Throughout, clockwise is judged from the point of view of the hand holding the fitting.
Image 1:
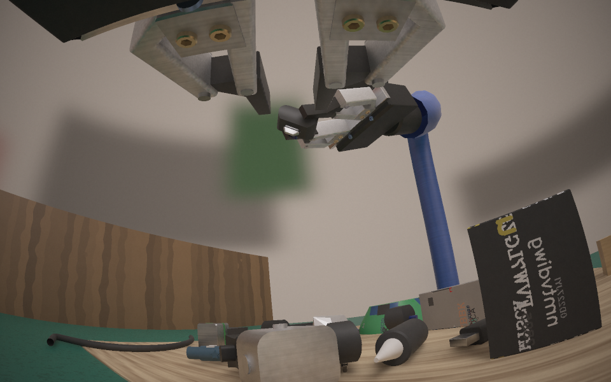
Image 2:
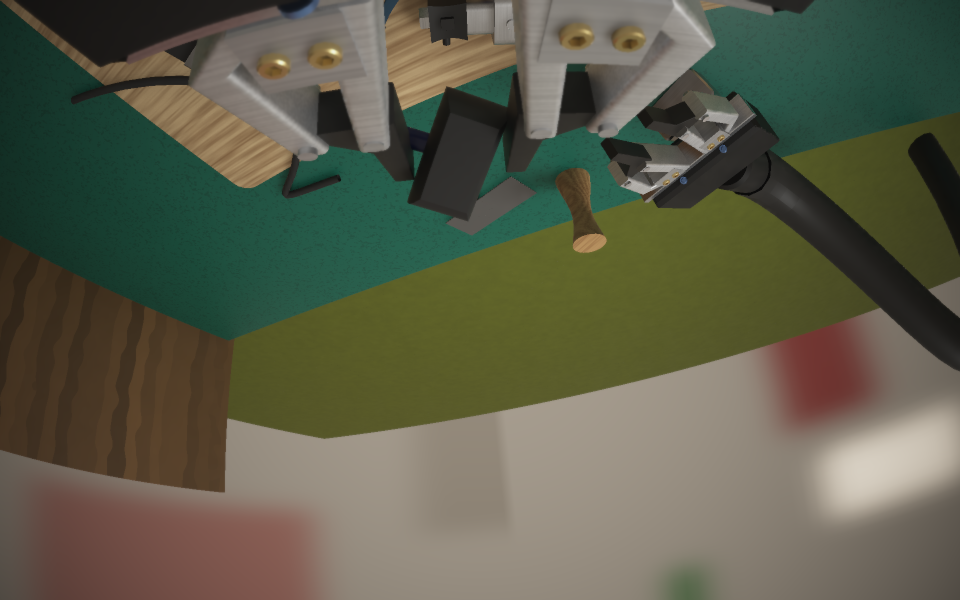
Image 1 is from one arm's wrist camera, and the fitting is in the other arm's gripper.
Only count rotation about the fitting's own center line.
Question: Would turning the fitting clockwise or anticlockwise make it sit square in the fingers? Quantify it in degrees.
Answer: Anticlockwise, 24°
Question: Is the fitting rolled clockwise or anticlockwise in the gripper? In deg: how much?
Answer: Clockwise, 24°
